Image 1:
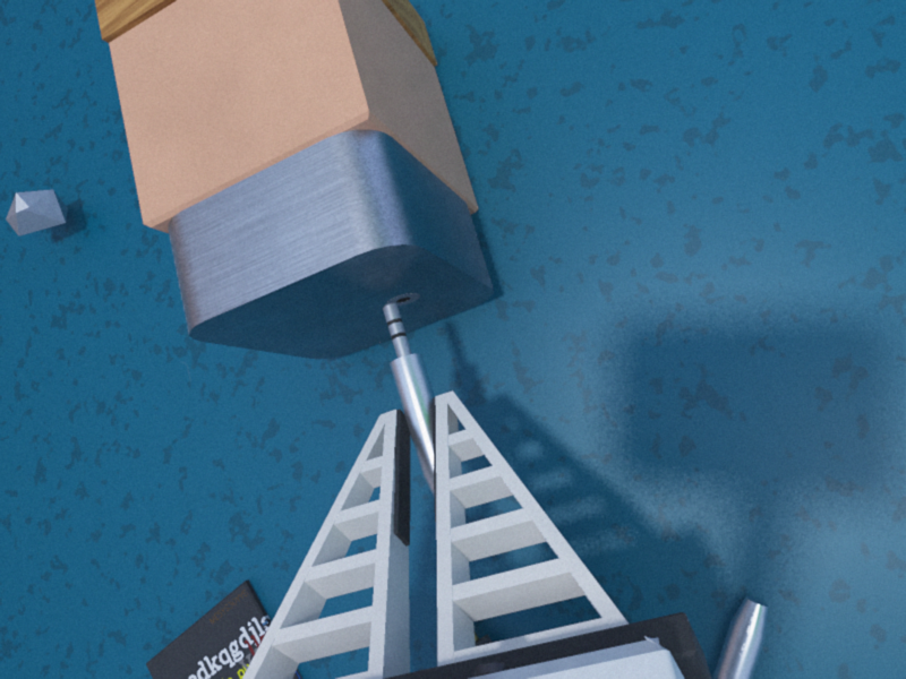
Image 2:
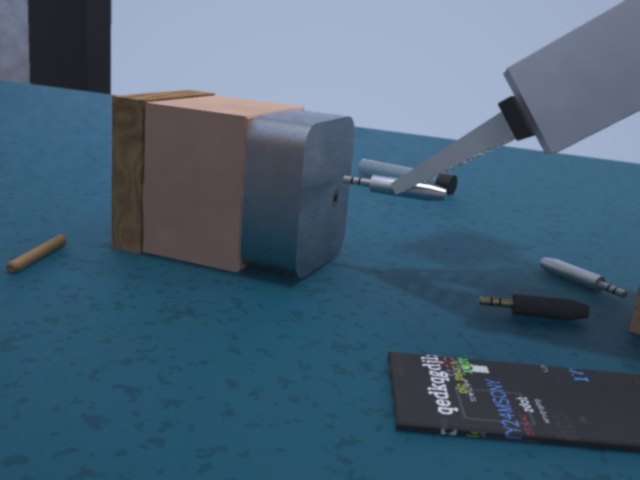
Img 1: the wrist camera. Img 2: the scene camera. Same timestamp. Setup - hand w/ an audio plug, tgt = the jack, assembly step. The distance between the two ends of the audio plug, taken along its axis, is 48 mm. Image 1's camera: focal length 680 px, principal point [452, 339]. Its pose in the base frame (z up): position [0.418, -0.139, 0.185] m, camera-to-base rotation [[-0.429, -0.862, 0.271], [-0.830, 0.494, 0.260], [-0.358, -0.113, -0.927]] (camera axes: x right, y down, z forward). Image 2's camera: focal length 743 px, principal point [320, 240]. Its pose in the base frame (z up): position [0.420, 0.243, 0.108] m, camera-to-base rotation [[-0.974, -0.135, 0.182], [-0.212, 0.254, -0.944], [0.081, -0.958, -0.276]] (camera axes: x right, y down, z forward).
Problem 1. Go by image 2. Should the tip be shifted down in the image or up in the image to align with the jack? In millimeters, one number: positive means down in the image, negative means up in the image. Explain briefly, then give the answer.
Tip at [343, 179], jack at [335, 198]
Gap along the axis ≈ 3.0 mm
Pushed straight in, it lands at [337, 178]
Its miss has a component of 19.8 px up in the image
Scale that way ≈ 2.17 px/mm
Offset = 19.8 / 2.17 = 9.1 mm
Final answer: 9.1
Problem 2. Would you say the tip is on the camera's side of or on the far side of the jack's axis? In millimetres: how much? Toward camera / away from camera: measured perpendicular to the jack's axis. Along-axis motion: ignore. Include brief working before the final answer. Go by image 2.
Image 2: tip at [343, 179], jack at [335, 198]
Image 1: tip at [389, 304], jack at [403, 299]
Let g be the gap along the axis, d the offset away from image 2's camera, and s the offset downward in image 2
s ≈ -9.2 mm
In image 2 it looks 2.0 mm out along the axis: 0.94 g + 0.34 d = 2.0
In image 1 it looks -3.5 mm across the axis (right is positive): 0.99 d + 0.15 s = -3.5
Solving: g = 2.9 mm, d = -2.1 mm
Final answer: 2.1 mm to the camera's side
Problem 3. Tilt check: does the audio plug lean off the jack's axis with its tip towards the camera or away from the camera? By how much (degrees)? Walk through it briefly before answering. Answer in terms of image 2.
If it were straight, the audio plug would be seen about 70° from end-on
It's seen about 72° from end-on
Its rear end leans 72 - 70 = 2° away from the camera, so its tip points towards the camera
Final answer: 2° towards
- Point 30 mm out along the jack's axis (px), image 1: [434, 414]
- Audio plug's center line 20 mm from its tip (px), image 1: [413, 383]
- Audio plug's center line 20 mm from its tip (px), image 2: [384, 185]
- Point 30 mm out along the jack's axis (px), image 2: [397, 208]
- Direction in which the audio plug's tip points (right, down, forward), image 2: [-0.93, -0.17, 0.32]
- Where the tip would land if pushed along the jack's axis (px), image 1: [386, 293]
